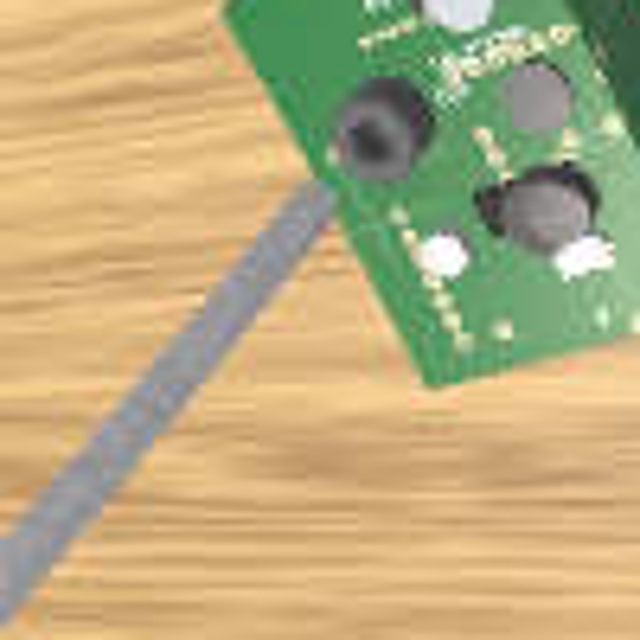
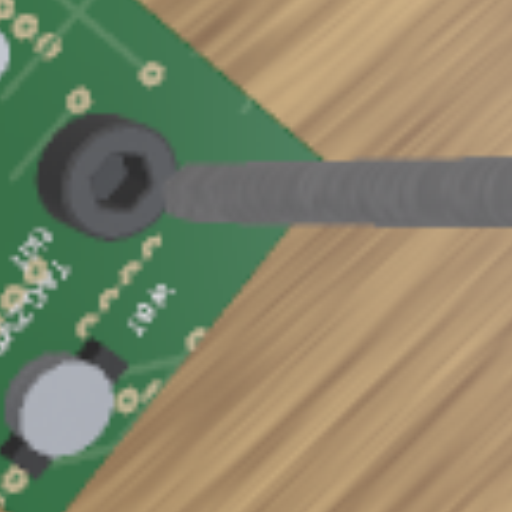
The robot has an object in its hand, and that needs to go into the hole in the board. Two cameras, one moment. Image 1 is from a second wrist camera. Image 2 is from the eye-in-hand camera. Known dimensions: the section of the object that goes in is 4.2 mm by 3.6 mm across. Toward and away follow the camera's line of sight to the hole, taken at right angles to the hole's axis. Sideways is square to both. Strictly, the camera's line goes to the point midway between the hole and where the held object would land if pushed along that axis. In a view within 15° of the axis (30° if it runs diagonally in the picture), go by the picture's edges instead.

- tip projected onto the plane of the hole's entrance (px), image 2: (132, 170)
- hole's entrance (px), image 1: (371, 143)
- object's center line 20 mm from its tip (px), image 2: (309, 192)
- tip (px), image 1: (319, 198)
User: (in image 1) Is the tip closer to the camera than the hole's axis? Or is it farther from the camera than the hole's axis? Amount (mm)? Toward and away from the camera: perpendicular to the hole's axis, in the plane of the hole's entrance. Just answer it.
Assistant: 1 mm farther
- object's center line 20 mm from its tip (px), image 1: (214, 328)
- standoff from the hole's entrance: 11 mm
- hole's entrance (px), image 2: (122, 182)
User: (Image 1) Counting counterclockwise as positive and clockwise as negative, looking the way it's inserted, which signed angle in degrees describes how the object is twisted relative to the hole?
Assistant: -10°
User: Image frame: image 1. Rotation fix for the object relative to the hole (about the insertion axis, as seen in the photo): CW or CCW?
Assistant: CCW
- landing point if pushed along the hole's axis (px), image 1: (362, 147)
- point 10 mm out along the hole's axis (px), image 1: (333, 190)
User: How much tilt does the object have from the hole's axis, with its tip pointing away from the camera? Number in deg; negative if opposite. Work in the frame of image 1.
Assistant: -9
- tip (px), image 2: (187, 193)
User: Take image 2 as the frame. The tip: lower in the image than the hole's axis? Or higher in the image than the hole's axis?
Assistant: higher
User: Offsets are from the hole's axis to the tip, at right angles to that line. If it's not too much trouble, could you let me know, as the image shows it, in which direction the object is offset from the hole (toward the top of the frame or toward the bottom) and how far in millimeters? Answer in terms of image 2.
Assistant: Toward the top of the frame, 1 mm
